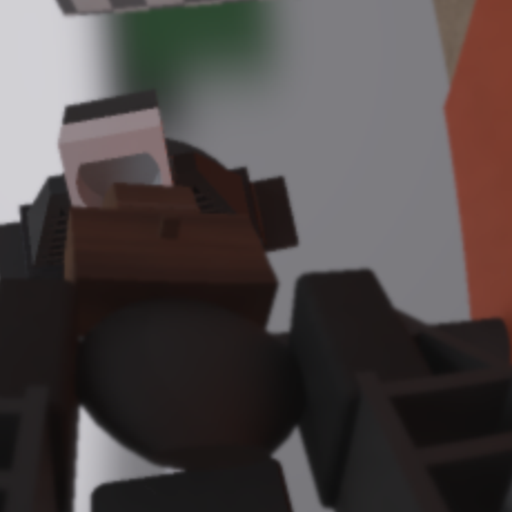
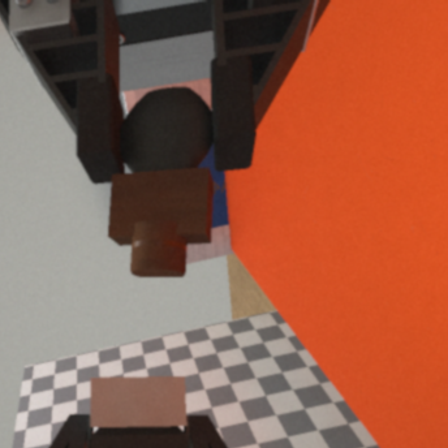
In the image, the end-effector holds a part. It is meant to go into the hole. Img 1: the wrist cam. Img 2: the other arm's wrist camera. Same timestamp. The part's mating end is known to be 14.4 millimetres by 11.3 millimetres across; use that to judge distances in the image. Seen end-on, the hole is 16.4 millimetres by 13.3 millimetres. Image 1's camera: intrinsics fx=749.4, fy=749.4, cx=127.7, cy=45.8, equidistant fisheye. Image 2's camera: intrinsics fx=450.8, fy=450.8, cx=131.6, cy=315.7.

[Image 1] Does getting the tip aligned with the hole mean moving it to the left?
Yes
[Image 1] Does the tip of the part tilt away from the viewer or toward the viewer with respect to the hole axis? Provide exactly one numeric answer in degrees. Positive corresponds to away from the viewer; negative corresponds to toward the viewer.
-4
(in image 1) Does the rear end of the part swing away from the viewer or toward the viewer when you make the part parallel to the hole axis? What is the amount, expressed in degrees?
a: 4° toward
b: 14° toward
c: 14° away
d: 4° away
a
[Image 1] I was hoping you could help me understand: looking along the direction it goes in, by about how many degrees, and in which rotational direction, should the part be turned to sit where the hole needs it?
18° counterclockwise
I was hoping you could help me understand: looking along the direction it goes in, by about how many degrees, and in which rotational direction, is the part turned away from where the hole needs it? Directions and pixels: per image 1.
18° clockwise
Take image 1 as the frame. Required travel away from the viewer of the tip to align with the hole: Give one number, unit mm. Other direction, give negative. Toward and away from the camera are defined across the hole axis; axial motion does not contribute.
8.2
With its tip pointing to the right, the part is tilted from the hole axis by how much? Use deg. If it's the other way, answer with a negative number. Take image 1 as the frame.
-5
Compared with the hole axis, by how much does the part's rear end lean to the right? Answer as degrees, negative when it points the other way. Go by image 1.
5
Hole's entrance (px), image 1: (119, 182)
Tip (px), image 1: (147, 206)
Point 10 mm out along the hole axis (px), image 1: (119, 205)
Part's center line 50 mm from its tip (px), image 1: (211, 457)
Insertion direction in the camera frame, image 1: [-0.01, -0.25, 0.97]
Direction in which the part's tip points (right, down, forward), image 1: [-0.10, -0.32, 0.94]
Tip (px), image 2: (157, 274)
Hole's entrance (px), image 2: (137, 379)
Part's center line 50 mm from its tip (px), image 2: (167, 92)
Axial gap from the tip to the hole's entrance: 27.1 mm
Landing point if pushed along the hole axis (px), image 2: (160, 380)
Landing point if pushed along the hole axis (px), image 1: (142, 141)
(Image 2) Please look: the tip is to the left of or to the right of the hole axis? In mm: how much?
Right, 5.6 mm
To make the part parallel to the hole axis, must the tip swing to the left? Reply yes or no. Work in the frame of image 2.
No
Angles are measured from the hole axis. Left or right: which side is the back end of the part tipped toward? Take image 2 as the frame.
Right
